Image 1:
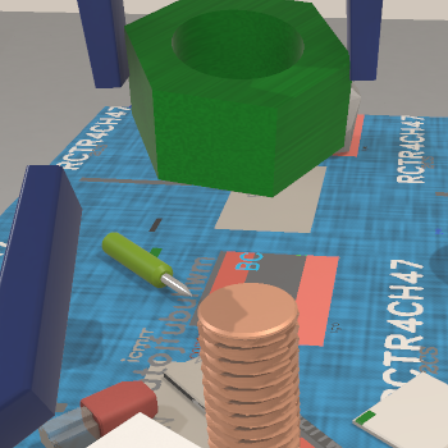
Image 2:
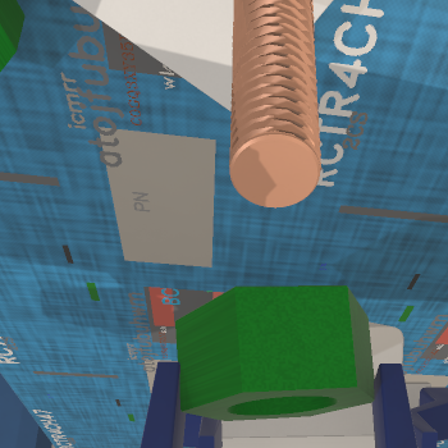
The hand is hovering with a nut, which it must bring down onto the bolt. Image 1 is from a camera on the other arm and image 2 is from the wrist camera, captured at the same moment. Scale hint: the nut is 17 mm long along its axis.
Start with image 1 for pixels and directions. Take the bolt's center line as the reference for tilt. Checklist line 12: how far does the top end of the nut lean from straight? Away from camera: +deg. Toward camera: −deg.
-15.6°

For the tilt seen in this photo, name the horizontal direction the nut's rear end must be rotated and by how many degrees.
Left, 3.0°

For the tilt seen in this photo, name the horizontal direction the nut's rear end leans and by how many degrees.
Right, 3.0°
